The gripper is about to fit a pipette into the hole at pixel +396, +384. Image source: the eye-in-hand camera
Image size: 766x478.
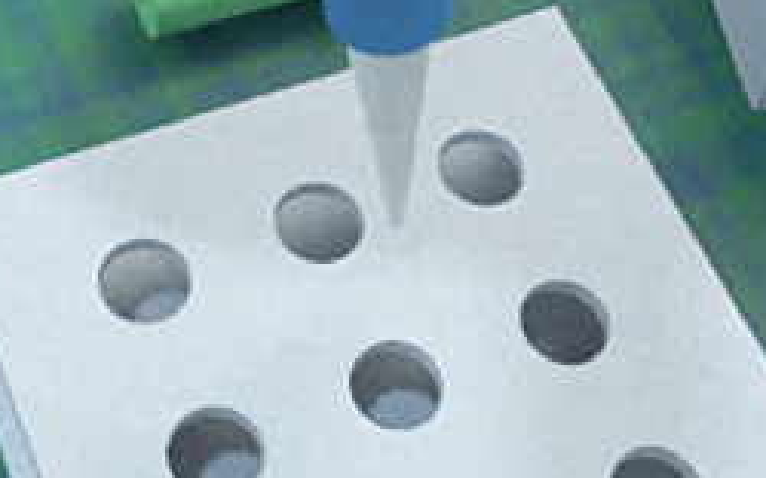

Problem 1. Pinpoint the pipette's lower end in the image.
(396, 221)
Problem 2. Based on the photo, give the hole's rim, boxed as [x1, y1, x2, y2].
[349, 340, 444, 431]
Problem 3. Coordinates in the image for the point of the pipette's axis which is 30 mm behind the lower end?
(388, 27)
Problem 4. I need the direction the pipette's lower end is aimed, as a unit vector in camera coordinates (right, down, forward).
[0.04, 0.63, 0.78]
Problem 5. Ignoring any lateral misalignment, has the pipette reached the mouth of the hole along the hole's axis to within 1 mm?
no
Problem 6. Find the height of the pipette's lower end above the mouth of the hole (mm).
10.3 mm
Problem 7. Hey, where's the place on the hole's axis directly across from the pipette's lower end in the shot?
(415, 333)
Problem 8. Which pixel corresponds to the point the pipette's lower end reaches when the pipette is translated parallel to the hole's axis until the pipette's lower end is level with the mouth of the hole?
(379, 275)
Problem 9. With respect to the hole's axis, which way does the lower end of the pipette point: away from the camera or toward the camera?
away
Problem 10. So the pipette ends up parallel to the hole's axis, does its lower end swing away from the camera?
no
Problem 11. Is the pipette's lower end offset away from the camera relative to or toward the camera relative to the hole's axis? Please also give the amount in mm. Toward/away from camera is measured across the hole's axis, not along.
away, 9.7 mm
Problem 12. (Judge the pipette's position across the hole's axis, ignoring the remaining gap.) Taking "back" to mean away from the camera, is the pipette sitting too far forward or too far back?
too far back
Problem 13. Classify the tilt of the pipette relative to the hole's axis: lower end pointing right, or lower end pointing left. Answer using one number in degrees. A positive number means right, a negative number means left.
9
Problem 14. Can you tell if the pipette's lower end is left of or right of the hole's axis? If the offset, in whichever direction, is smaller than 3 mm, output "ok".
left
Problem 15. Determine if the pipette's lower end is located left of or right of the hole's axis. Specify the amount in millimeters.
left, 4.7 mm
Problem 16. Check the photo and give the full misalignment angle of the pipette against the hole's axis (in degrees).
10°
